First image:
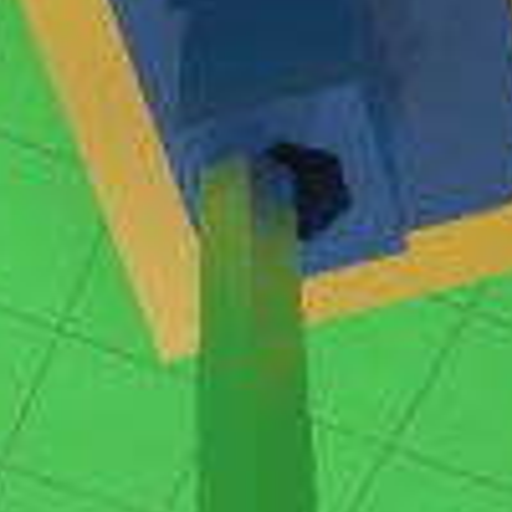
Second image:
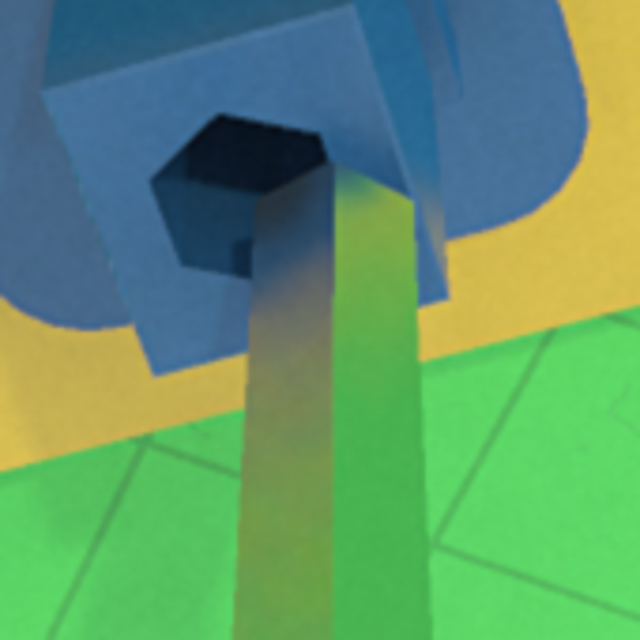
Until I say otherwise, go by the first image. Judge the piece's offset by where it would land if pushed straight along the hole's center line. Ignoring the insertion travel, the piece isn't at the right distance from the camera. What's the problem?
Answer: It's too close to the camera.
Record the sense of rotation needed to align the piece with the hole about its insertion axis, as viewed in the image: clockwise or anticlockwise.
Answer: anticlockwise
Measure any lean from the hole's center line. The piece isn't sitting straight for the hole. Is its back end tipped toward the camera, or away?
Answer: Away
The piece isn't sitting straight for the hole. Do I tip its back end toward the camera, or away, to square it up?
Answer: Toward
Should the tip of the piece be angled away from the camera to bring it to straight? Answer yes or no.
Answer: yes
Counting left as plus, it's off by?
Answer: 5.8 mm
